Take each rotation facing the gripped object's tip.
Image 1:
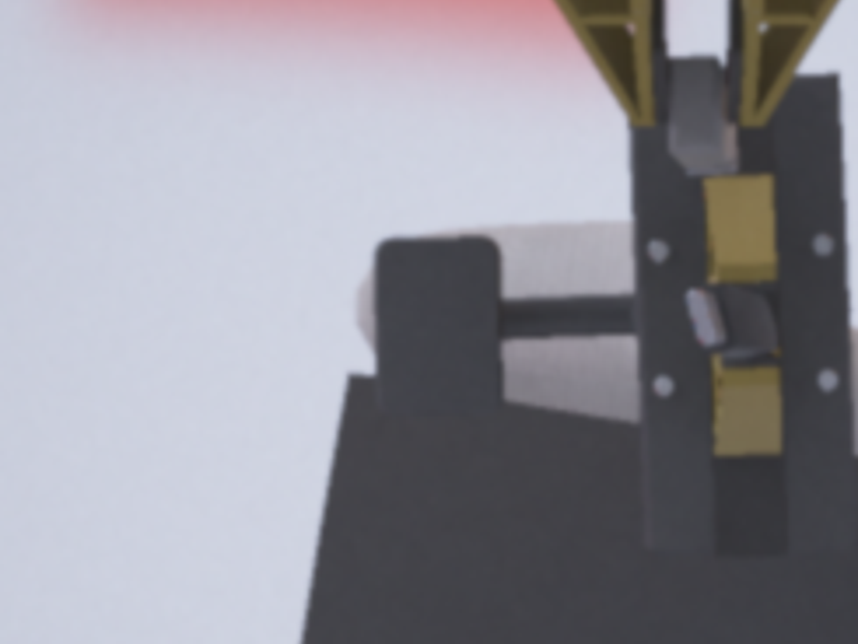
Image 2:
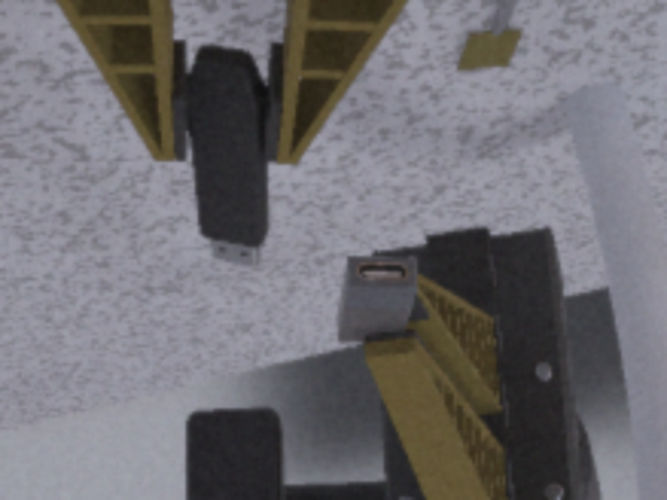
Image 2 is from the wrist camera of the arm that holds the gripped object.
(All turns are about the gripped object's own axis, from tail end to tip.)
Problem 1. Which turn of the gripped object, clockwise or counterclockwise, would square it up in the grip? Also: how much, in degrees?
Clockwise, 15°
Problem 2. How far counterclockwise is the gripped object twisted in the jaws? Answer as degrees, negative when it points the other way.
+15
